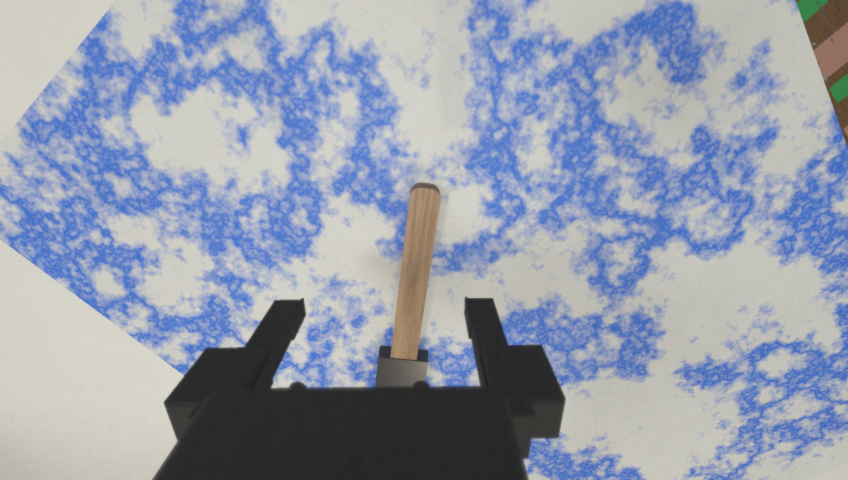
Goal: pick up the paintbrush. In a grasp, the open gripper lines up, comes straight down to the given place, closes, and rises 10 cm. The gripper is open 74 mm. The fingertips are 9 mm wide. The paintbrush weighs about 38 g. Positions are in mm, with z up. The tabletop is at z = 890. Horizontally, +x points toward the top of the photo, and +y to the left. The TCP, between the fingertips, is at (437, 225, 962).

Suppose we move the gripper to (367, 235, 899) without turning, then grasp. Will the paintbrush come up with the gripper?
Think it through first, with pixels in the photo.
Open fingertips: (328, 342) and (435, 341)
Their height above the table: 9 mm
Way in: clear.
The fingers overlap it by 3 mm from their tips.
Width at the pads: 17 mm
Once gripped, the pads press on it head-on.
Weight: about 38 g
Center of mass: (405, 341), 2 mm horizontally from the middle of where it's gripped
The pads can hold that.
Answer: Yes

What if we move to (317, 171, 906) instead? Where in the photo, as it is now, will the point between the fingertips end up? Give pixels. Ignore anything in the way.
(472, 403)

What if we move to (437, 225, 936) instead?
(389, 278)

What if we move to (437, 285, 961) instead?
(256, 304)

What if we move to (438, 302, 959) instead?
(220, 301)

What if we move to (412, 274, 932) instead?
(303, 314)

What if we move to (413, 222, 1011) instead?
(382, 433)

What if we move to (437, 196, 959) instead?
(446, 302)

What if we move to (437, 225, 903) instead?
(393, 251)
